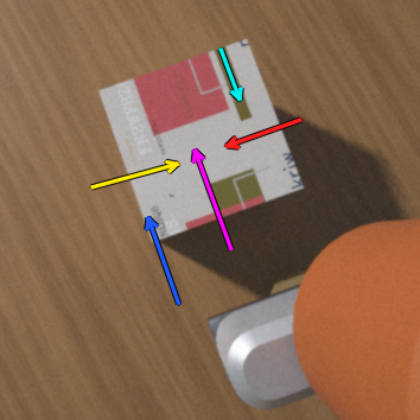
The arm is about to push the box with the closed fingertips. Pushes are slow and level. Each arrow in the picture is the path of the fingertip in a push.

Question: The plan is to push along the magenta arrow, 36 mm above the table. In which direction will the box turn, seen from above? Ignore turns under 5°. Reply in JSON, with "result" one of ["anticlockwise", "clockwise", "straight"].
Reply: {"result": "straight"}
